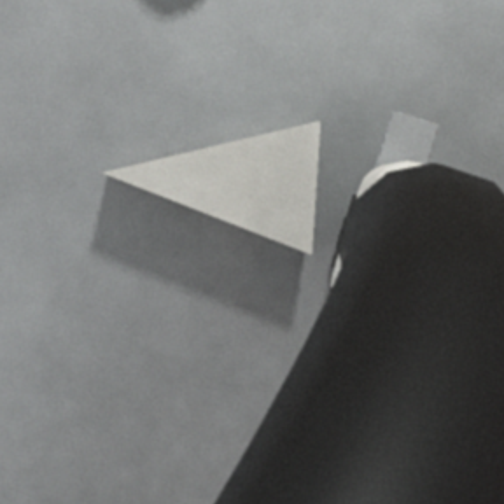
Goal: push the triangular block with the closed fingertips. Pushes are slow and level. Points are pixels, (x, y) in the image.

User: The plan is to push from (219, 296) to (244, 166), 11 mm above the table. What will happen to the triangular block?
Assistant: It slides along with almost no turn.
